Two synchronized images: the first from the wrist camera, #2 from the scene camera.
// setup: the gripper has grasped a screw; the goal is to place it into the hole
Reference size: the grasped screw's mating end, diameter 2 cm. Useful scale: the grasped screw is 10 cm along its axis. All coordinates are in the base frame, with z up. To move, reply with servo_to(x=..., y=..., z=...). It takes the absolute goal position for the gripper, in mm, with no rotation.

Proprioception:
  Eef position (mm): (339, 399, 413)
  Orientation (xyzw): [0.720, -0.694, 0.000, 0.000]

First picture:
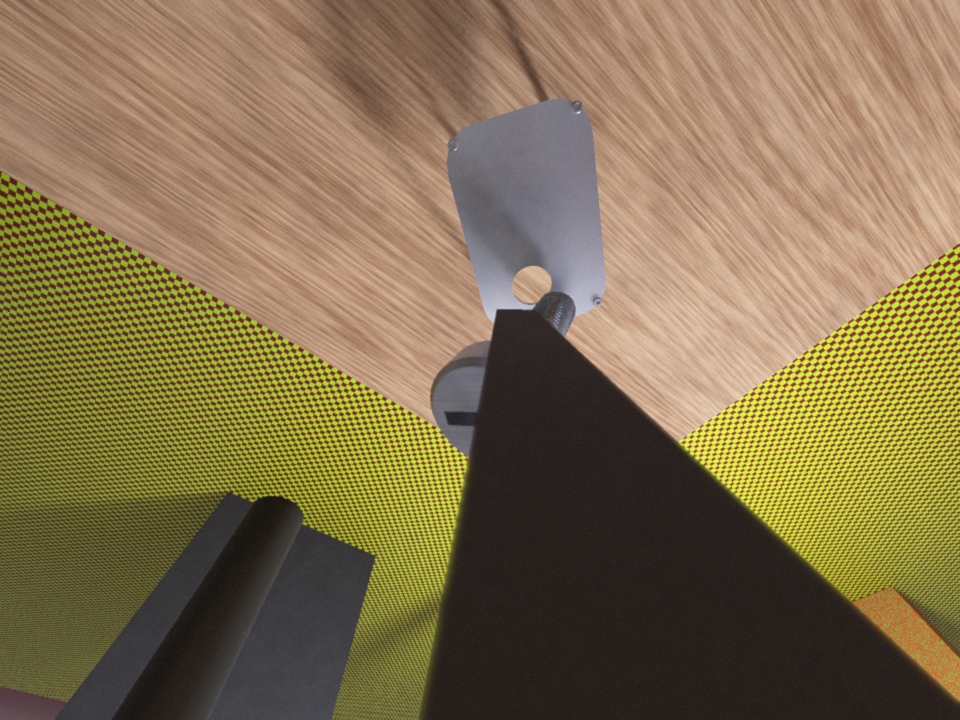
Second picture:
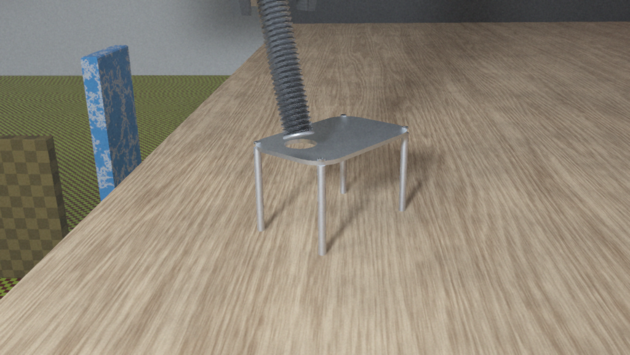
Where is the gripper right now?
(339, 399, 413)
